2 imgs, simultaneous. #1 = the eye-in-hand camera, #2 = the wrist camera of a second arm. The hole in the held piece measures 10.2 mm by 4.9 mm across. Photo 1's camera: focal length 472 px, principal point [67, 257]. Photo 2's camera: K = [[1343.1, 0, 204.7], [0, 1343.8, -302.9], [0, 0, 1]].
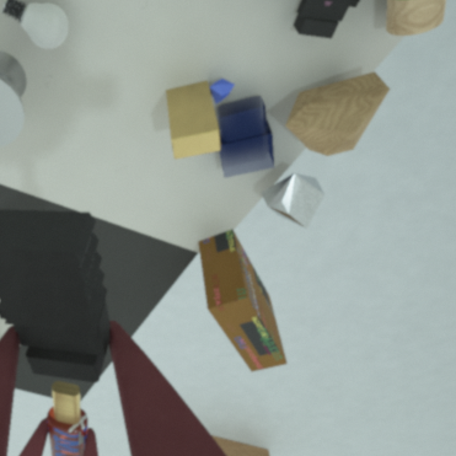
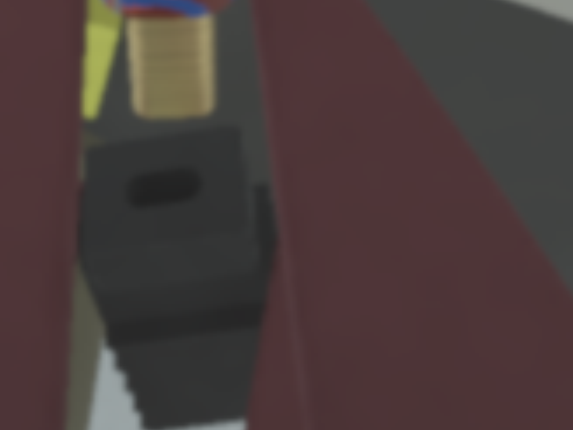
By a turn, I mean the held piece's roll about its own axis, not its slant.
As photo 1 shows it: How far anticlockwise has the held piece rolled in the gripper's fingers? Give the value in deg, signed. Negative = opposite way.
-17

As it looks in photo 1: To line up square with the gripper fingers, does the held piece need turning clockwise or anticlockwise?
anticlockwise

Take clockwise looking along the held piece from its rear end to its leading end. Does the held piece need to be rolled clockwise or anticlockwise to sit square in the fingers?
anticlockwise

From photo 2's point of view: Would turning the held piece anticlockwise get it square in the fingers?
no
